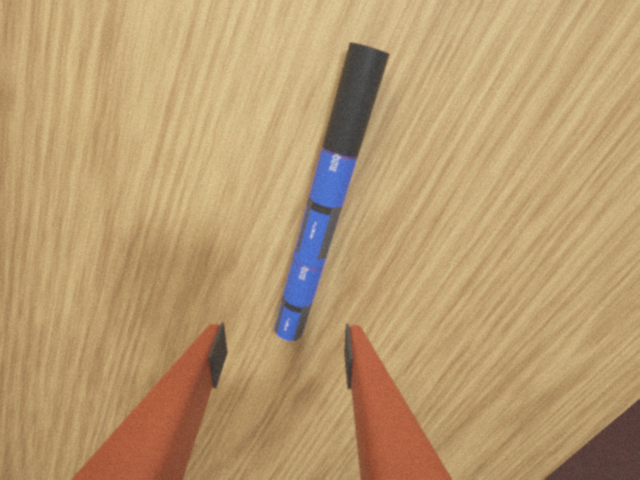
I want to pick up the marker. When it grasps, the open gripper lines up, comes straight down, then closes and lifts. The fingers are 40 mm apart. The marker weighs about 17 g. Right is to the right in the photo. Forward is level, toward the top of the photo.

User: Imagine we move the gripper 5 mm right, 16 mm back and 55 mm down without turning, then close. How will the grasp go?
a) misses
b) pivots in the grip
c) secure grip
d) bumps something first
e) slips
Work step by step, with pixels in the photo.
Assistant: Open fingertips: [265, 287] and [345, 288]
Their height above the table: 13 mm
Way in: clear.
The fingers overlap it by 3 mm from their tips.
They meet a corner or a slope.
That's too steep for friction to hold.
Answer: e

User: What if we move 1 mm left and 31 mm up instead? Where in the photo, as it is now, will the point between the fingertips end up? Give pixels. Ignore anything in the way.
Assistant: [270, 418]

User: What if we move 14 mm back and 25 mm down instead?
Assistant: [291, 323]

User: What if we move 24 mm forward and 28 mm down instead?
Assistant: [289, 238]

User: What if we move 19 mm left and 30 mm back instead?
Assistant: [237, 400]

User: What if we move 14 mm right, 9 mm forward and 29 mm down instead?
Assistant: [325, 270]

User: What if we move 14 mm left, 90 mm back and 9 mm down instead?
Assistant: [265, 476]

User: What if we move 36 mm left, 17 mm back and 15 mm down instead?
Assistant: [200, 346]

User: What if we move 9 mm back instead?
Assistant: [286, 357]
